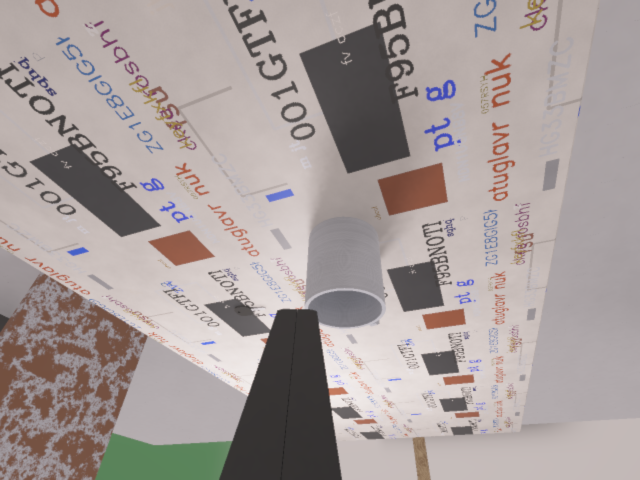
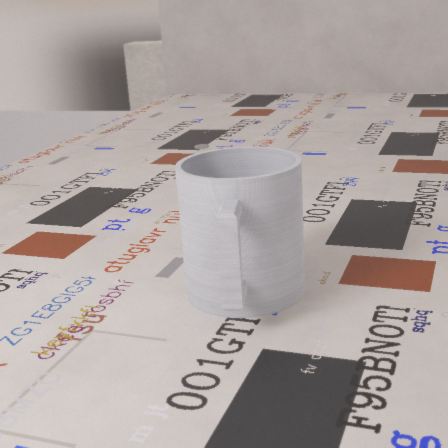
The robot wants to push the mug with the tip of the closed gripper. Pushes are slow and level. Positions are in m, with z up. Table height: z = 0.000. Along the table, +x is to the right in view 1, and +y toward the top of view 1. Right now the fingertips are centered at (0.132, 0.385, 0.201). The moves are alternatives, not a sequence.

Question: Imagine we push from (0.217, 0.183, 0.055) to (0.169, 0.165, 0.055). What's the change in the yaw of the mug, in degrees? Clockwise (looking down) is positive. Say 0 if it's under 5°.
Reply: 21

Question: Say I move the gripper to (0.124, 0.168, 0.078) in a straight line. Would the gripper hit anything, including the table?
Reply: Yes

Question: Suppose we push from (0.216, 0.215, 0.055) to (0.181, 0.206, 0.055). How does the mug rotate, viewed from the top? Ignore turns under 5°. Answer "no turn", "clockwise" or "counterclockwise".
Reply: counterclockwise
